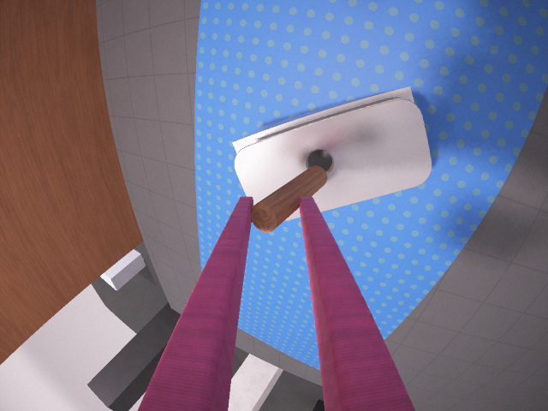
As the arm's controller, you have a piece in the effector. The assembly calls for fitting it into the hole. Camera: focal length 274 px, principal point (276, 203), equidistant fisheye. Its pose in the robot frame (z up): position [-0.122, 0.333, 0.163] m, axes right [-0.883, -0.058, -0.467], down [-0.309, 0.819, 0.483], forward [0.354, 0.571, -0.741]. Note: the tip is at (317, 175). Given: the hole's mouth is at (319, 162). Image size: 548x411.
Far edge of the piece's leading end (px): (317, 183)
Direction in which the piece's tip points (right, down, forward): [0.50, -0.38, 0.78]
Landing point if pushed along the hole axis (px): (317, 174)

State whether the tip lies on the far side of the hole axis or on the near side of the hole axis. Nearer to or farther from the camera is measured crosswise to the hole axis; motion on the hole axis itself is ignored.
Far side

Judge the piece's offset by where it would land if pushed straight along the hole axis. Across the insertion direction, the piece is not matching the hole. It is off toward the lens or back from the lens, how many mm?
Back from the lens, 6.5 mm.

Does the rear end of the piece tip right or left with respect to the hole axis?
Left

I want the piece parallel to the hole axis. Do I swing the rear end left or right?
Right
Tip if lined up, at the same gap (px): (319, 163)
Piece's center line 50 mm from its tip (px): (266, 215)
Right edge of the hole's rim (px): (332, 163)

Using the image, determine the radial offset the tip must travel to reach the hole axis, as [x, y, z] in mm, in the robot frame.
[0.2, -6.5, -1.0]

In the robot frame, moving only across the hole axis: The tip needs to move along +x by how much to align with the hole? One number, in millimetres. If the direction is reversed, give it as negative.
0.2
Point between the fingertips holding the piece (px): (276, 203)
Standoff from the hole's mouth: 2.7 mm

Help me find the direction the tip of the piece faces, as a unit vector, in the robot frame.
[-0.05, 0.11, -0.99]

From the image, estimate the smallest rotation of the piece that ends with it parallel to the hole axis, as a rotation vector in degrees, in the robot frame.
[3, -20, -2]
